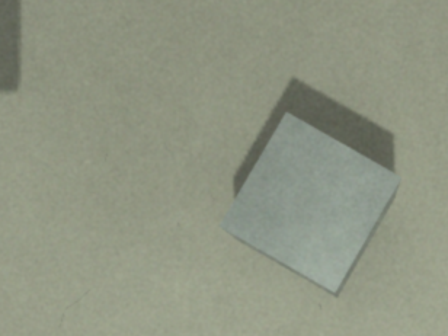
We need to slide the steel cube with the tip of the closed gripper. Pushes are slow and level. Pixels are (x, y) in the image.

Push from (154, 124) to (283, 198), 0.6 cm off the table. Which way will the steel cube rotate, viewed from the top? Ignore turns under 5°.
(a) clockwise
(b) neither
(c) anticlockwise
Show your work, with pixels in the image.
In the image, it goes mostly right.
The center of mass is at (313, 211). Projected to the push's height, it's at (315, 217).
The push's line passes through the center of mass.
Pushing right, through the center of mass, slides it with almost no turn.
Answer: b
